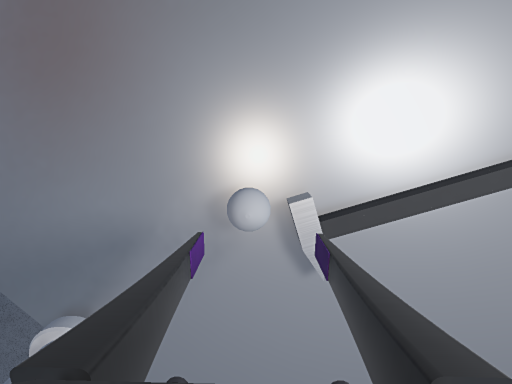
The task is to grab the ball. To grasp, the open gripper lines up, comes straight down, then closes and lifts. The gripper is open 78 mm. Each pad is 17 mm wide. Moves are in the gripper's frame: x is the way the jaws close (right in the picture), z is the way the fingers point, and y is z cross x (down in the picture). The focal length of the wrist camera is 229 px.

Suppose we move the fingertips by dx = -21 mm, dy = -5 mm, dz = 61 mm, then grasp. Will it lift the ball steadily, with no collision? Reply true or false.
true
